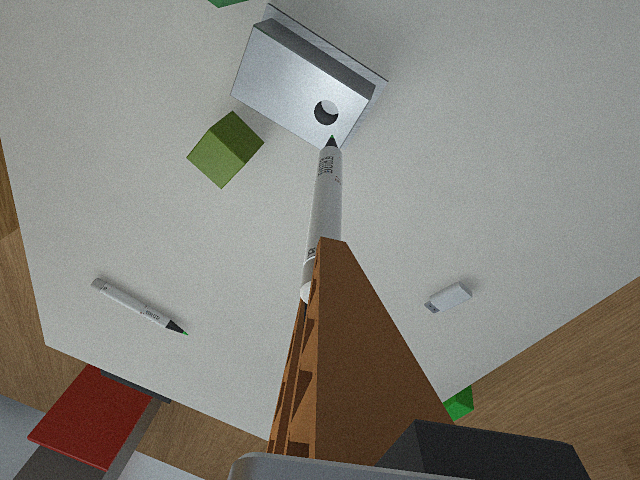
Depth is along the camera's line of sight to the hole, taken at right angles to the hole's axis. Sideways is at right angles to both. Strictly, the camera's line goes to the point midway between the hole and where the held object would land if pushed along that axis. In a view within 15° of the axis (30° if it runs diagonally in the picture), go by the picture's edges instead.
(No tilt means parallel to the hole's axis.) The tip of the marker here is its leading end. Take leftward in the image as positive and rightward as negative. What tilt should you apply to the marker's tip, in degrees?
-9°

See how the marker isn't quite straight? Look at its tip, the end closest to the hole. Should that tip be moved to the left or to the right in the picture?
Right

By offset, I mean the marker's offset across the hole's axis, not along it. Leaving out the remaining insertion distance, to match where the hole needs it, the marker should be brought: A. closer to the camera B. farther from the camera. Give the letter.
A

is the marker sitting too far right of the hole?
yes

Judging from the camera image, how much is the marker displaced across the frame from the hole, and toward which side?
10.3 mm toward the right
